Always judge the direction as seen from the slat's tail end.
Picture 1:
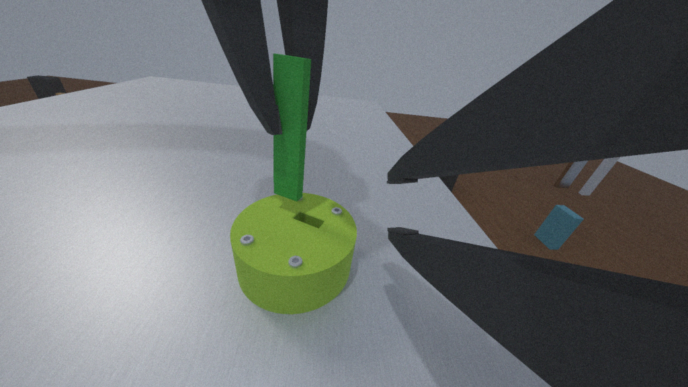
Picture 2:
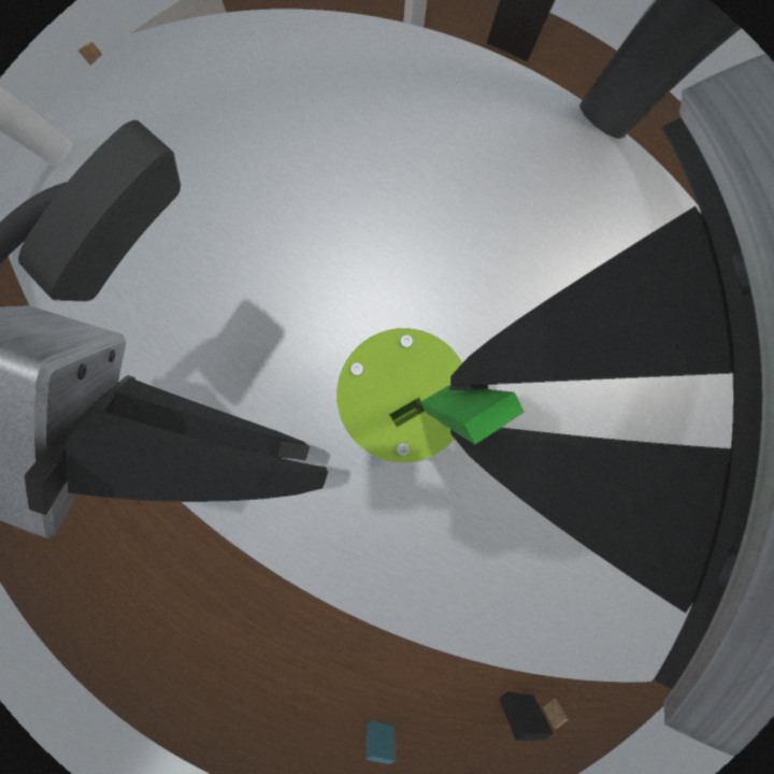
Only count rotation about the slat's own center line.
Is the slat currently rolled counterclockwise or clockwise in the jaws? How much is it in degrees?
counterclockwise, 30 degrees
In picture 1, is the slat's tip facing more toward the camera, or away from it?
away
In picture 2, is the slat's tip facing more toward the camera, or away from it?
away
